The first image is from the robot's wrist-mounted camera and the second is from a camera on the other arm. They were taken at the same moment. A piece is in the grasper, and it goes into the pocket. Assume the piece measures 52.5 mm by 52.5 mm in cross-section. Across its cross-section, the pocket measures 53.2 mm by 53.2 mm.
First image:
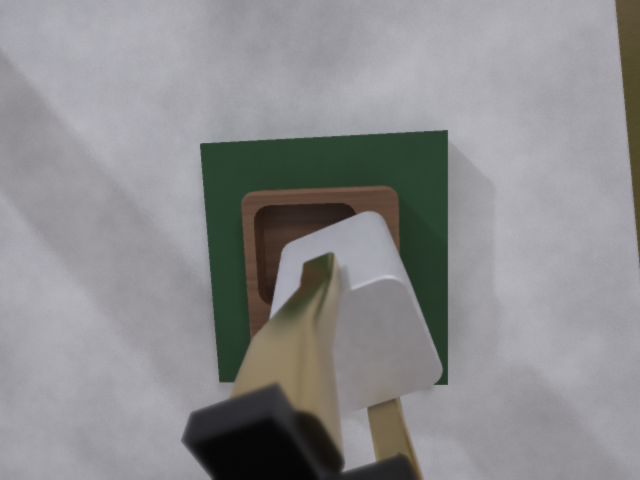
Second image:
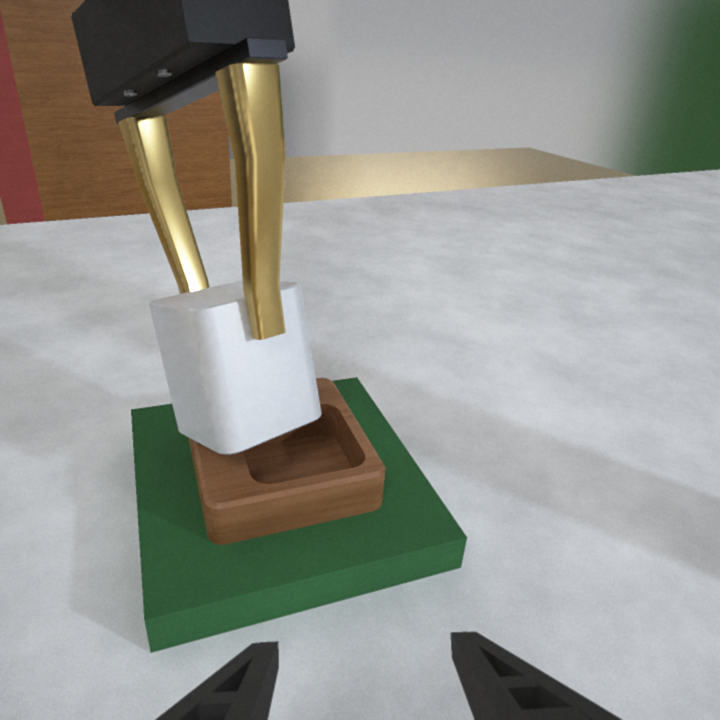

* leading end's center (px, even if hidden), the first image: [347, 271]
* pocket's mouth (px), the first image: [306, 255]
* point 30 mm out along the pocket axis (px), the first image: [296, 268]
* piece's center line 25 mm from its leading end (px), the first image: [350, 299]
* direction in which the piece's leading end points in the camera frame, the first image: [0.00, -0.41, 0.91]
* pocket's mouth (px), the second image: [298, 439]
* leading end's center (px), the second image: [250, 423]
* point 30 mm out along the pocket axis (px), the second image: [298, 386]
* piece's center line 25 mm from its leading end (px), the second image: [239, 372]
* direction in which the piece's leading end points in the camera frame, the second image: [0.13, 0.95, 0.28]
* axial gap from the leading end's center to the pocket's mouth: 9.2 mm
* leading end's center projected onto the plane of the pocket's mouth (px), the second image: [250, 439]
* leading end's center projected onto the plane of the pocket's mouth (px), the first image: [348, 267]
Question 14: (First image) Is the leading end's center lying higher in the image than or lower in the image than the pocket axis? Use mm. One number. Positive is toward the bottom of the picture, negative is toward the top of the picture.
5.9
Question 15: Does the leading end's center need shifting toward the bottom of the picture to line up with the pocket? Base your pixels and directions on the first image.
no
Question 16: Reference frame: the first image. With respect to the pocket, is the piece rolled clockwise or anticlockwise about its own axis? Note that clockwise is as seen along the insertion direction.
anticlockwise
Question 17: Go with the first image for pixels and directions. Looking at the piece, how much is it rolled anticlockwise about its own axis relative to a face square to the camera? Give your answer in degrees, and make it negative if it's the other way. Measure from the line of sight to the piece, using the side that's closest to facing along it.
16.7
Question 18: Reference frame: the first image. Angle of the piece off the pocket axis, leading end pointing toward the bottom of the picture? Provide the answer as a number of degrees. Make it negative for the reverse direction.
-15.7
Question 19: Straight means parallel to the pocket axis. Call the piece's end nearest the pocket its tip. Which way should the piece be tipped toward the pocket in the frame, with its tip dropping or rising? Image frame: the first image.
dropping
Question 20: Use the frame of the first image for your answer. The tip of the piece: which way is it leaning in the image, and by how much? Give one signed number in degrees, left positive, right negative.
6.1°
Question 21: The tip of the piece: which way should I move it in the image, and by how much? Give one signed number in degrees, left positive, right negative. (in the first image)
-6.1°
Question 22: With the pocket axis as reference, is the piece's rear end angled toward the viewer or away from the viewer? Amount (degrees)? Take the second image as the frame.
away, 14.6 degrees
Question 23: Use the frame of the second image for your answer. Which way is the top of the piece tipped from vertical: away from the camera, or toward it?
away
